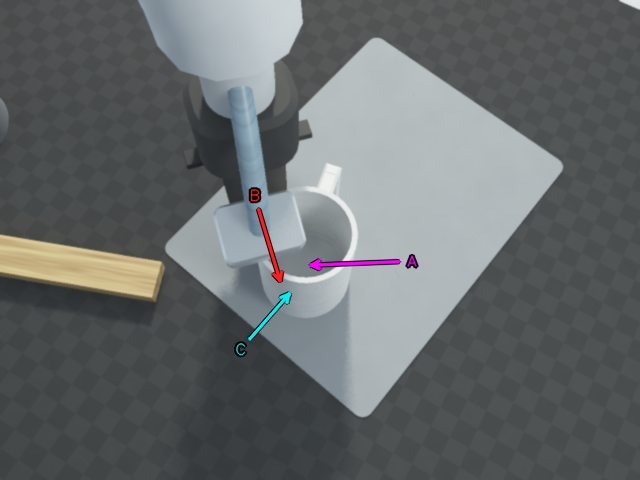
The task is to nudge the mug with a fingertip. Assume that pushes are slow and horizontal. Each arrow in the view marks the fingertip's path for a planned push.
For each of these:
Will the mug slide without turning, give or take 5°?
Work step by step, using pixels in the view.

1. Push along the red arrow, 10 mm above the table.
Center of mass: (308, 251)
Path: (258, 209) to (280, 280)
Looking along the push, its line passes 25 mm right of the center of mass.
Pushing on the right turns it counterclockwise.
Answer: No.
